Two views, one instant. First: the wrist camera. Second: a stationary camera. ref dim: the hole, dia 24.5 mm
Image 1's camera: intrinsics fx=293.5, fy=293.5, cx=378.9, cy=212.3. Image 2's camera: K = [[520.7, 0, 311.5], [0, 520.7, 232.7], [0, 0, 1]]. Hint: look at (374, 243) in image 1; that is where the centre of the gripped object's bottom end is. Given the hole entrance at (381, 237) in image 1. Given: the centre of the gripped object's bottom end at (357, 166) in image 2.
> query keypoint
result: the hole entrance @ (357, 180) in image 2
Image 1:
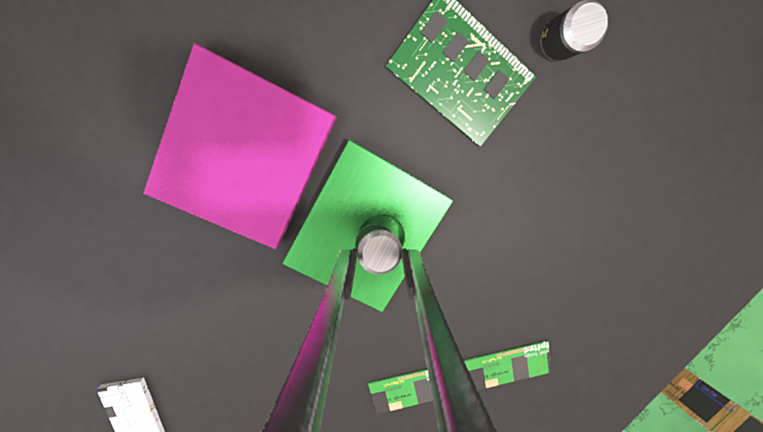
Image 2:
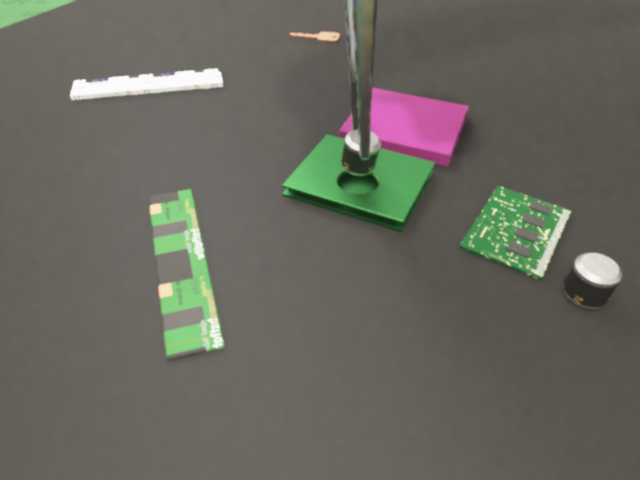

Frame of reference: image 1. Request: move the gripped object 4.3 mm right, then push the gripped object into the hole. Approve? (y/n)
No. Swing the gripped object's tail end 6 degrees left and 5 degrees away from the camera, pivoting on its leading end. Then make that move, and push it straight in.
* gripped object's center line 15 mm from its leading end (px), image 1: (378, 250)
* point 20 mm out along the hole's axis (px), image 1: (384, 251)
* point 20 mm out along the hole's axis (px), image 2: (360, 152)
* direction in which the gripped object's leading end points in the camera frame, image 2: [-0.12, 0.67, 0.73]
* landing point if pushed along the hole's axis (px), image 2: (356, 176)
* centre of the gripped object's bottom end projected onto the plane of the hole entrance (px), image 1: (373, 238)
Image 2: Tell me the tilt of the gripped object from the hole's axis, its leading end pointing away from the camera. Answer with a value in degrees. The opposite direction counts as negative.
4
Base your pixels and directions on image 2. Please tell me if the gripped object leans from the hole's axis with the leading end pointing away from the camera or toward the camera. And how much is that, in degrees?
4 degrees away
